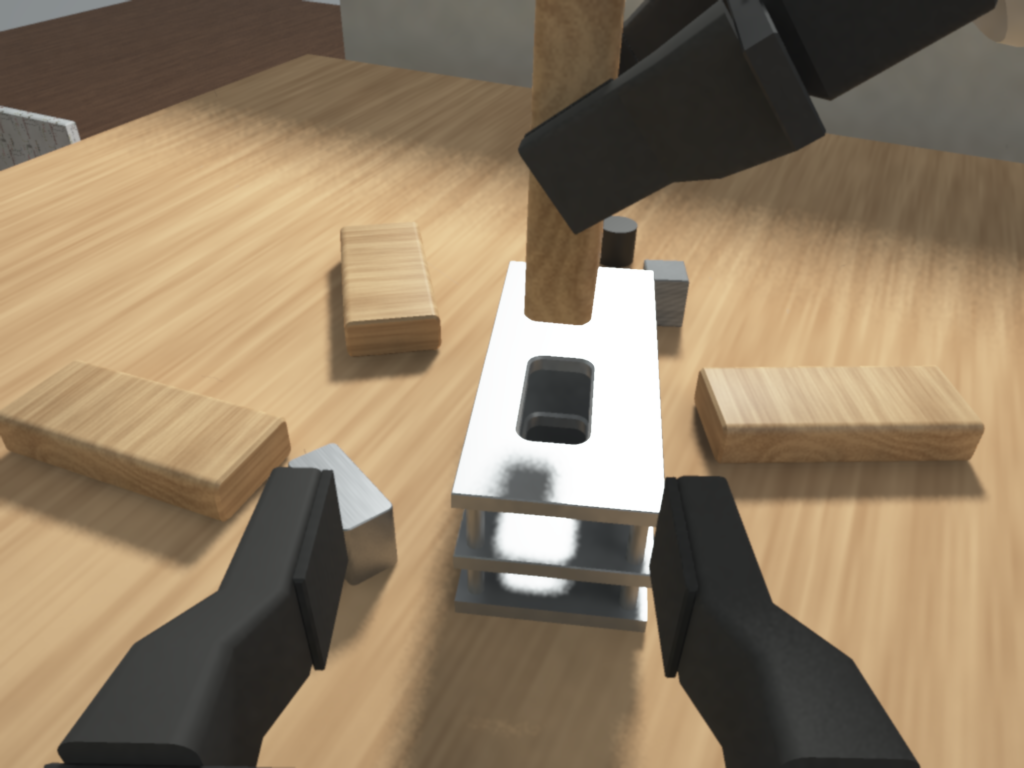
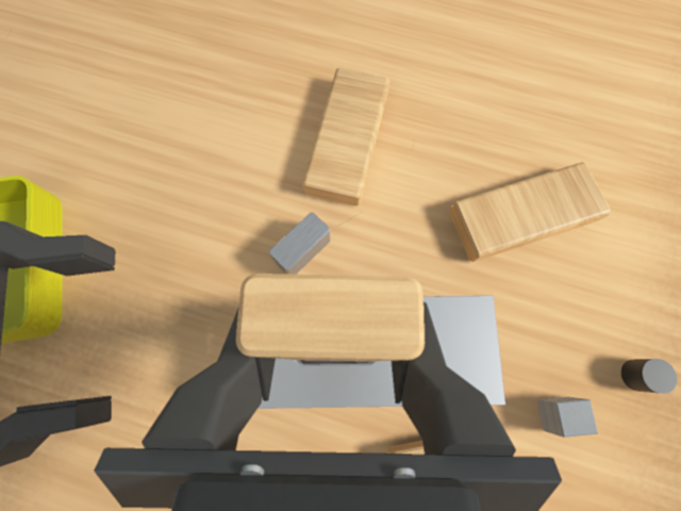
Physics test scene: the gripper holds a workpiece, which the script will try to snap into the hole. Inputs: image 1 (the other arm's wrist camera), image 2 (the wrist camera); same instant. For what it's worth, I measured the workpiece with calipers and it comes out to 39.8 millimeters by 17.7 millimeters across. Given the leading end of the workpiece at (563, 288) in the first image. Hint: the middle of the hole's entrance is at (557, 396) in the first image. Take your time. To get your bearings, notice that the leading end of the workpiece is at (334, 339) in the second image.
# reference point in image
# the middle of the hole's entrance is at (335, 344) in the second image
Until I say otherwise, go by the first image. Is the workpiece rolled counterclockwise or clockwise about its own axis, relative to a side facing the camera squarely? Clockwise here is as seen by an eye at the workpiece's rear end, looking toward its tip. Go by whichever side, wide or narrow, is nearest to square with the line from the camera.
clockwise
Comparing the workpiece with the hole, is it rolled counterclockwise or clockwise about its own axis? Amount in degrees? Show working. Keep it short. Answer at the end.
Across its tip, its midline runs from (535, 286) to (591, 291)
Matched to the hole, that would run from (535, 286) to (591, 290)
So it's rolled about 2° clockwise
Answer: clockwise, 2 degrees
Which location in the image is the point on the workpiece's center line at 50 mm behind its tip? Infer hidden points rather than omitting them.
(576, 104)
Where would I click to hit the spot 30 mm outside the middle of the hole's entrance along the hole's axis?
(562, 310)
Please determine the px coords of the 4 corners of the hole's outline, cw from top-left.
(531, 355), (592, 360), (587, 444), (516, 438)
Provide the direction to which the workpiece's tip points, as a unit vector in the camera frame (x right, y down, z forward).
[-0.02, 0.81, 0.59]
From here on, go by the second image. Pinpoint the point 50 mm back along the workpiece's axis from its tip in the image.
(333, 330)
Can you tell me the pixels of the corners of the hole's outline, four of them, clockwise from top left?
(294, 325), (375, 324), (376, 363), (294, 364)
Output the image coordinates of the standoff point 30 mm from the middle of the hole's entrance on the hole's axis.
(334, 340)
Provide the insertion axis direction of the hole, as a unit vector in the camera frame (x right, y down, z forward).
[0.00, 0.26, 0.97]
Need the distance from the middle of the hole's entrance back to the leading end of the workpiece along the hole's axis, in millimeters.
37.0 mm
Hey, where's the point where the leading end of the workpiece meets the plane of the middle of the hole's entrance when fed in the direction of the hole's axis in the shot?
(335, 344)
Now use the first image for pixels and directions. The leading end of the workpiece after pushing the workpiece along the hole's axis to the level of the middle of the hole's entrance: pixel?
(556, 396)
